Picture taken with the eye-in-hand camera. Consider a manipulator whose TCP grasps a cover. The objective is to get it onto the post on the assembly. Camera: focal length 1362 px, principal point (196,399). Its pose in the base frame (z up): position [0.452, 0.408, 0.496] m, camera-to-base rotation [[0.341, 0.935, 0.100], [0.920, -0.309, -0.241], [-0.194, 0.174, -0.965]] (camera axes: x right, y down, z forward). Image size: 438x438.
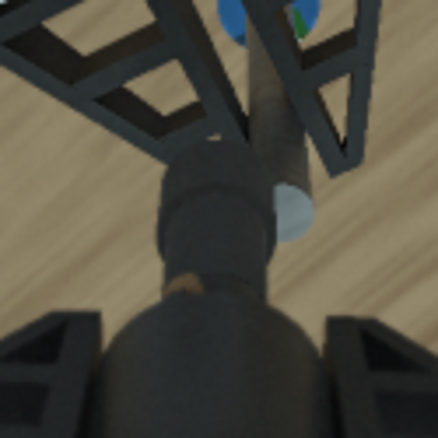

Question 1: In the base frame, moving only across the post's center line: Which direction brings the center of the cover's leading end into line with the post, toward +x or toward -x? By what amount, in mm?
4 mm +x

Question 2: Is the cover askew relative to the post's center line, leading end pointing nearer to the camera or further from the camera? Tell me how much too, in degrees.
1° further

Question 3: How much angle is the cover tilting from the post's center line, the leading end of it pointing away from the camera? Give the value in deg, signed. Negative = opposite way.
1

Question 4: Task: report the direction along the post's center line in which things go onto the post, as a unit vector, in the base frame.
[-0.44, 0.00, -0.90]

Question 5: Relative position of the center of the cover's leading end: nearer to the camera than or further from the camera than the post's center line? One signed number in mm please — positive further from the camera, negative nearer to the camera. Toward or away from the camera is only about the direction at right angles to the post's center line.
-3

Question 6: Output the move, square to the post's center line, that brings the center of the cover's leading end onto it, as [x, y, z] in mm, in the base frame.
[4.4, 4.5, -2.2]

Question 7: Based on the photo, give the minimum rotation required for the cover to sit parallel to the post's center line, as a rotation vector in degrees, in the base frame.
[0, 1, 0]

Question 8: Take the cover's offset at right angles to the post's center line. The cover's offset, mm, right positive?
-6 mm

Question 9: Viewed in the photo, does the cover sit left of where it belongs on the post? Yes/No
Yes

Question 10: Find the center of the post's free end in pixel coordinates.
(281,214)

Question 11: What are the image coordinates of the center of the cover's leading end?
(217,191)

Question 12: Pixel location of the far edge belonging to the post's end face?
(282,242)

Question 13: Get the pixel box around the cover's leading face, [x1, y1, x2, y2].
[160, 137, 274, 241]

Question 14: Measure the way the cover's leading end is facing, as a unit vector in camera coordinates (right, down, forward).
[0.03, -0.56, 0.83]

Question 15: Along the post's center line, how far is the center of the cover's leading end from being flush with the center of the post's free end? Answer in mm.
1 mm

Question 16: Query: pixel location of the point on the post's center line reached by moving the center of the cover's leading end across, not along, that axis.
(282,219)

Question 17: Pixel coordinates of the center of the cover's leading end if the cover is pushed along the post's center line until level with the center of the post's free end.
(217,186)

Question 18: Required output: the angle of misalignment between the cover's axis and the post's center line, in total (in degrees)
1
